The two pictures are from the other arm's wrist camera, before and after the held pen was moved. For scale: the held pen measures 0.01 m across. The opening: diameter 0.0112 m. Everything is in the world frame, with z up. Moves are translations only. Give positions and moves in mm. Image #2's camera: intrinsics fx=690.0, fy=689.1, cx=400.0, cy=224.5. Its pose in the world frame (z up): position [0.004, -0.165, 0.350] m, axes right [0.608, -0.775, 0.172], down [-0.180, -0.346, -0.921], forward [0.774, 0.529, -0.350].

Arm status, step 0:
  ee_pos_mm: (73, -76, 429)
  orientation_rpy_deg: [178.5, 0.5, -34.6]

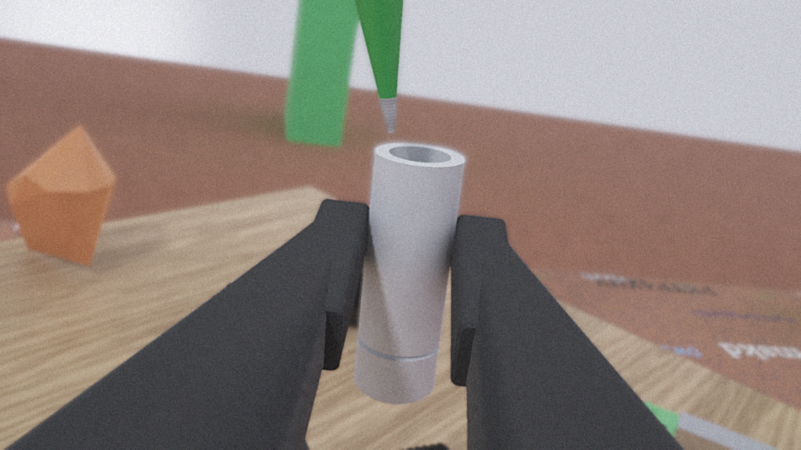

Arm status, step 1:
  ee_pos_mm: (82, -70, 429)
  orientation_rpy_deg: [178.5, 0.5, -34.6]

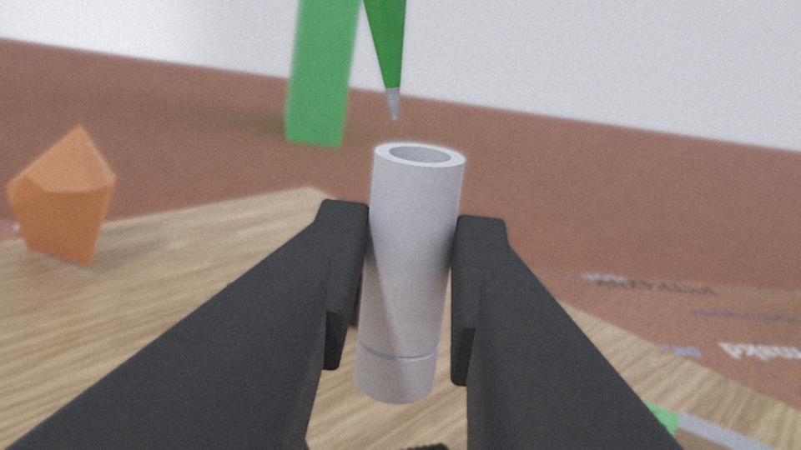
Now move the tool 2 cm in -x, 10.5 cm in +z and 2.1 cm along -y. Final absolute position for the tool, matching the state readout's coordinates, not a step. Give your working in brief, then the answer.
Now at (82, -70, 429)
Move by (-20, -21, 105)
x: 82 - 20 = 62
y: -70 - 21 = -91
z: 429 + 105 = 534
Answer: (62, -91, 534)
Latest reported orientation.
[178.5, 0.5, -34.6]
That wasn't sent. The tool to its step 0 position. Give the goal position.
(73, -76, 429)
